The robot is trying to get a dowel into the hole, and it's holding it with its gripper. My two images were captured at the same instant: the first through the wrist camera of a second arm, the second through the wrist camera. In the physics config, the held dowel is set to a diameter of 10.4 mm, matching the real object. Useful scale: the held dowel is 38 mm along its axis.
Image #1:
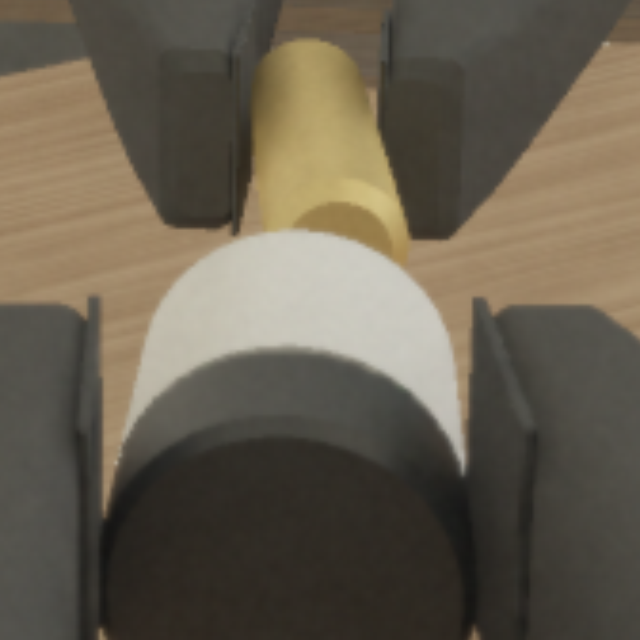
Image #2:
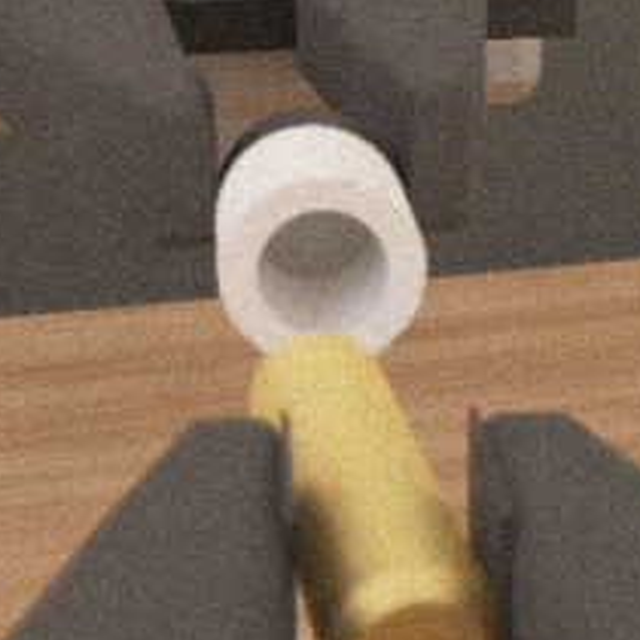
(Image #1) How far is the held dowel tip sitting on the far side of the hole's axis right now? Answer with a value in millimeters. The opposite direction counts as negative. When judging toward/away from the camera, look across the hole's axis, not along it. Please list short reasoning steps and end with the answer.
Image #1: tip at (338, 252), hole at (297, 374)
Image #2: tip at (314, 389), hole at (322, 273)
Let g be the gap along the axis, d the offset away from image #1's camera, and s the offset to the right in image #1
s ≈ 2.3 mm
In image #1 it looks 8.7 mm out along the axis: 0.43 g - 0.9 d + 0.02 s = 8.7
In image #2 it looks 8.6 mm out along the axis: 0.34 g + 0.93 d - 0.15 s = 8.6
Solving: g = 22.8 mm, d = 1.3 mm
=> 1.3
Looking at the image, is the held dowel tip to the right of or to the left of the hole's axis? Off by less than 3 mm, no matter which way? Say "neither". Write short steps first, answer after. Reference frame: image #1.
Tip at (338, 252), hole at (297, 374)
Gap along the axis ≈ 22.7 mm
Pushed straight in, it lands at (335, 394)
Its miss has a component of 38.2 px to the right
Scale that way ≈ 16.52 px/mm
Offset = 38.2 / 16.52 = 2.3 mm
=> neither
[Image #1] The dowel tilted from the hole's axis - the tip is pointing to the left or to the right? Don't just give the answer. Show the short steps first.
Tip at (338, 252)
30 mm back along its center line: (311, 118)
If it were straight, that would be at (341, 120)
The difference has a component of 30.0 px to the left
At about 11.69 px/mm, that's 30.0 / 11.69 = 2.6 mm
Its back end leans asin(2.6 / 30) = 5° that way, so its tip points to the right
=> right
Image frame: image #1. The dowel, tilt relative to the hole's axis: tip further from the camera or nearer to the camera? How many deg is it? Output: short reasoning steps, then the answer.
Tip at (338, 252)
30 mm back along its center line: (311, 118)
If it were straight, that would be at (341, 120)
The difference has a component of 0.4 px nearer to the camera
At about 11.09 px/mm, that's 0.4 / 11.09 = 0.0 mm
Its back end leans asin(0.0 / 30) = 0° that way
=> 0°
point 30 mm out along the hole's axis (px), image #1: (308, 199)
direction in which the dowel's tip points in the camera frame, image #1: [-0.01, 0.24, -0.97]
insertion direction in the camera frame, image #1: [-0.09, 0.24, -0.97]
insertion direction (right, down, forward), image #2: [-0.03, -0.23, 0.97]
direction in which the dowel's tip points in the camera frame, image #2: [-0.11, -0.22, 0.97]
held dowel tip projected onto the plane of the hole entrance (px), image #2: (297, 287)
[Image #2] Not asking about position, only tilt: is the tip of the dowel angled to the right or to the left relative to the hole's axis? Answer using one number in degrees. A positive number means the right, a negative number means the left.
-5
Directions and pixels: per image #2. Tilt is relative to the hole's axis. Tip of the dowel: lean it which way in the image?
Right
